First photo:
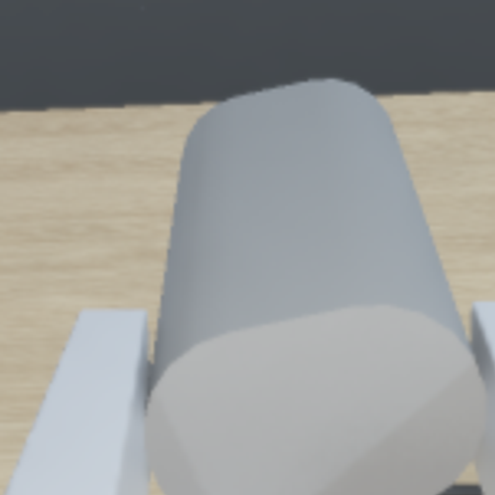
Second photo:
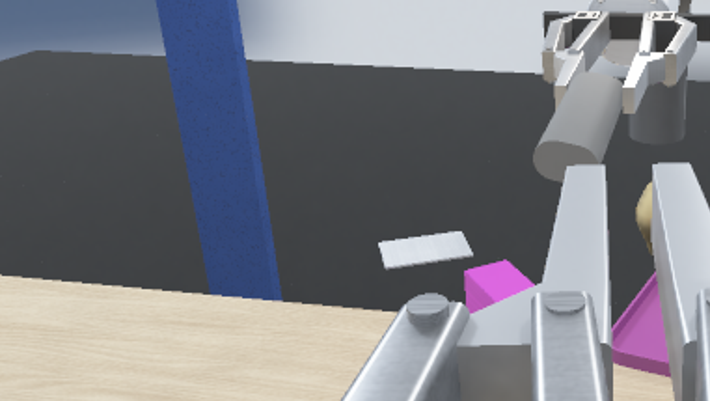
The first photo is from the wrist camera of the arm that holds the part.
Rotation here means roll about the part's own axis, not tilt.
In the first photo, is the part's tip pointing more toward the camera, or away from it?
Away

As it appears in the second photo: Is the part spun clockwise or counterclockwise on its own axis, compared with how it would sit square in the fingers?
Clockwise

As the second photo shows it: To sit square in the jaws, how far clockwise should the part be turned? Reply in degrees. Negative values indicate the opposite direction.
-11

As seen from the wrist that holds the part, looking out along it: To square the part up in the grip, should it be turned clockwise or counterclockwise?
Clockwise

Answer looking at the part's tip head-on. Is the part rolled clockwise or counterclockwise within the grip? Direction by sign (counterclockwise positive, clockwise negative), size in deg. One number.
-11
